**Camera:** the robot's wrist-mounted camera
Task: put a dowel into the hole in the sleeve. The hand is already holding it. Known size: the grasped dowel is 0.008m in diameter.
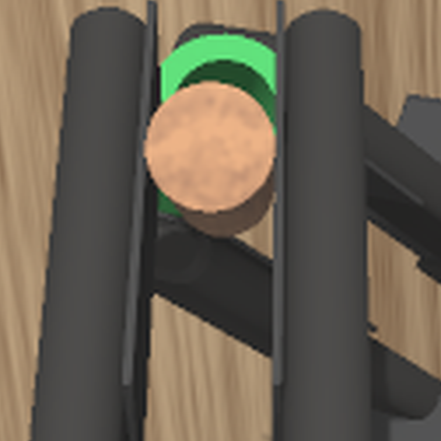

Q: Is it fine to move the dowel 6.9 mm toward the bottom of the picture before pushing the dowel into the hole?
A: Not yet. That move goes the wrong way. Swing the dowel's tail end 8° right and 6° toward the top of the picture, pivoting on its tip. Move the dowel 6.9 mm toward the top of the picture. Then guide it straight in.
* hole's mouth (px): [224, 110]
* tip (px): [224, 186]
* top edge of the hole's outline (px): [225, 59]
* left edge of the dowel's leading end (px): [174, 185]
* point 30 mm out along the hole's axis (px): [278, 24]
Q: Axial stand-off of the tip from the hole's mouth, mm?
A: Hard to tell from nearly end-on: roughly 0 to 16 mm. A side view would help.
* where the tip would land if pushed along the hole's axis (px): [219, 193]
